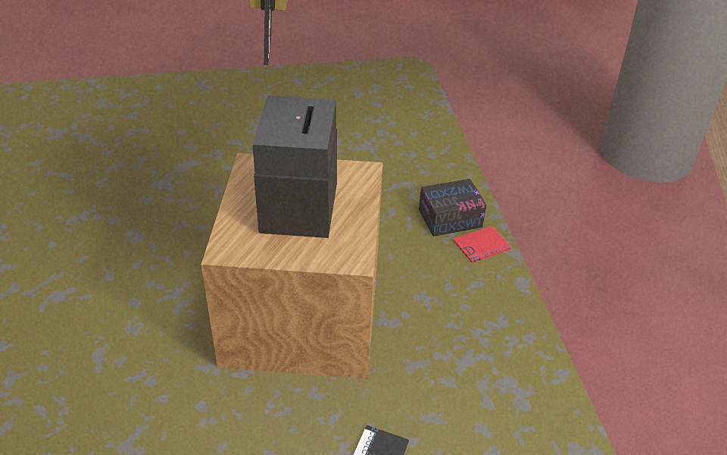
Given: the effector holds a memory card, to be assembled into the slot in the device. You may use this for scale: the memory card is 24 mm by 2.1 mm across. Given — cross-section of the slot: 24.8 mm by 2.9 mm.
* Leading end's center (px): [267, 51]
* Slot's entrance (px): [307, 118]
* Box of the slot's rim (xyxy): [301, 105, 313, 133]
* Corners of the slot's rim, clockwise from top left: [308, 105], [313, 105], [307, 133], [301, 132]
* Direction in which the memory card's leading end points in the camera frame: [-0.10, 0.72, 0.68]
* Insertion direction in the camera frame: [-0.03, 0.75, 0.67]
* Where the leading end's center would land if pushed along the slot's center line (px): [272, 125]
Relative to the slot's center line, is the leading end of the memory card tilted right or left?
Left
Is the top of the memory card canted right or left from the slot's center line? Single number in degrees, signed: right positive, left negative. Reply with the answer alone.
4.2
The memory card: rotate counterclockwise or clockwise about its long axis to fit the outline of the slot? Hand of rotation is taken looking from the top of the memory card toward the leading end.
Clockwise
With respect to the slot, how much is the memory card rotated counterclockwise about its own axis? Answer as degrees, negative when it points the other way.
6.1
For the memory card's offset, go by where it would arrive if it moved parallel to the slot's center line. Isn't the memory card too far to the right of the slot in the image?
No
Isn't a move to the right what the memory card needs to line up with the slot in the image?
Yes
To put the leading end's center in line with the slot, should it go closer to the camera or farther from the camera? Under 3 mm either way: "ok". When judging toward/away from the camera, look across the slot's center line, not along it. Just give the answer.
Farther
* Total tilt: 4.6°
